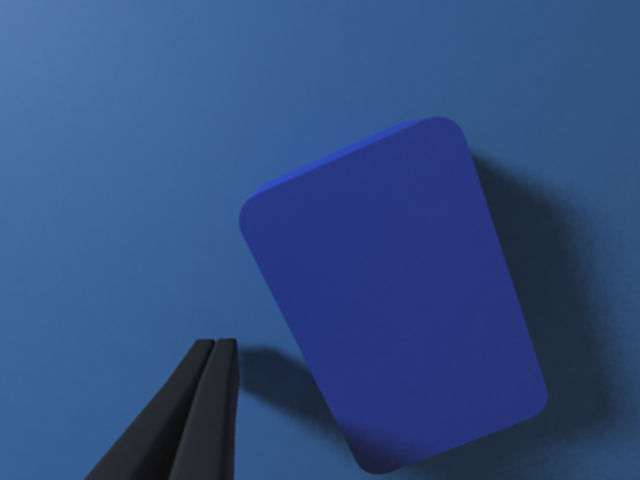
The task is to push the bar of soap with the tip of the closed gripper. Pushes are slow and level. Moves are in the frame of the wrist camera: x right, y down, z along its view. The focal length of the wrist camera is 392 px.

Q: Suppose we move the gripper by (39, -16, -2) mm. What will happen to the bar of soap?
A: It slides along with almost no turn.

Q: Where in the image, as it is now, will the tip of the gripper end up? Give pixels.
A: (353, 307)

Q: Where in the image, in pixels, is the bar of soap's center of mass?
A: (394, 297)
